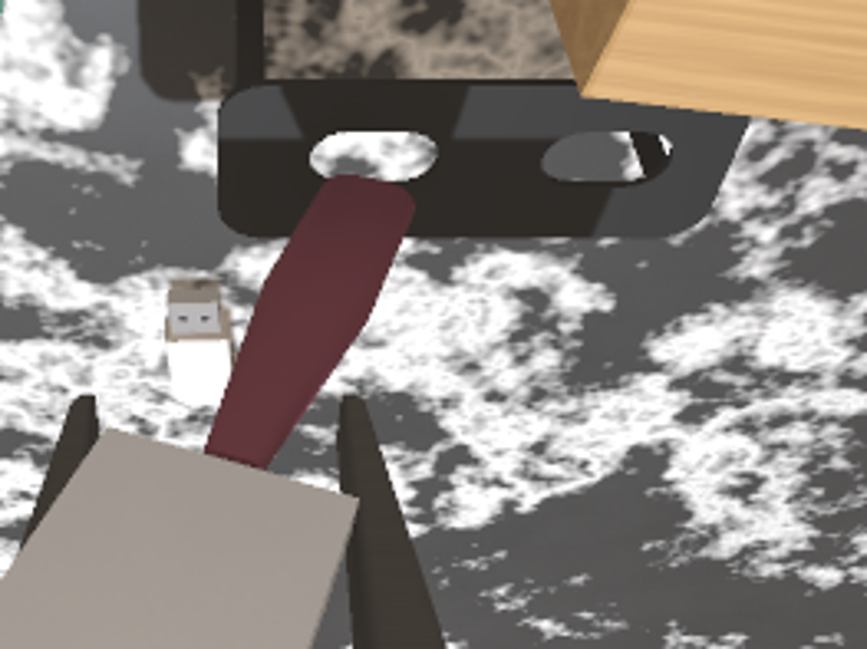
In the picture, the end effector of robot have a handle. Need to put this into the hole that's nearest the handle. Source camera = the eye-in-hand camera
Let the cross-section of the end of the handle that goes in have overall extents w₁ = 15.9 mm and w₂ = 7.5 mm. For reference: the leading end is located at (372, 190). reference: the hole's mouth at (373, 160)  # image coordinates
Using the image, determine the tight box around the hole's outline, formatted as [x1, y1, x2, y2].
[310, 132, 438, 187]
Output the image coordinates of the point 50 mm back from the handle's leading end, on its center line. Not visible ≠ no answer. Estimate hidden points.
(287, 354)
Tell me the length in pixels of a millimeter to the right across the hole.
6.0
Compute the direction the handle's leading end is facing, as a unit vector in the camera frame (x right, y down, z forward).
[0.33, -0.40, 0.86]
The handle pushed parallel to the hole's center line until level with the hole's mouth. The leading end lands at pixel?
(371, 181)
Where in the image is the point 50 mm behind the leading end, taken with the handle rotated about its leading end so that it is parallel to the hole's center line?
(405, 456)
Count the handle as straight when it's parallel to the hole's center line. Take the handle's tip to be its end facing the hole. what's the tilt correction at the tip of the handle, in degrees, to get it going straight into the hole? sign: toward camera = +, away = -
+23°
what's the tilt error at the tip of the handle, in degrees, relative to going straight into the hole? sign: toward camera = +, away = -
-23°
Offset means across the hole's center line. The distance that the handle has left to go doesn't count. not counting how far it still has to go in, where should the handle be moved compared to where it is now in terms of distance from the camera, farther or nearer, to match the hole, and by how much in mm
nearer, 5.0 mm
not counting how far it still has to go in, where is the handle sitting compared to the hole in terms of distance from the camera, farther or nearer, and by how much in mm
farther, 5.0 mm
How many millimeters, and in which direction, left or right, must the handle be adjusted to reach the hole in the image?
0.8 mm, right
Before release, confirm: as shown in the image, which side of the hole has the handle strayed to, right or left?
Left
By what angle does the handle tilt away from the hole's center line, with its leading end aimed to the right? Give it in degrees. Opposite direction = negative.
+16
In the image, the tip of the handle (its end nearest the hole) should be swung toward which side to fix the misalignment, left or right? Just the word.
left
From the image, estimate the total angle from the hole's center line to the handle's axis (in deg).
27°
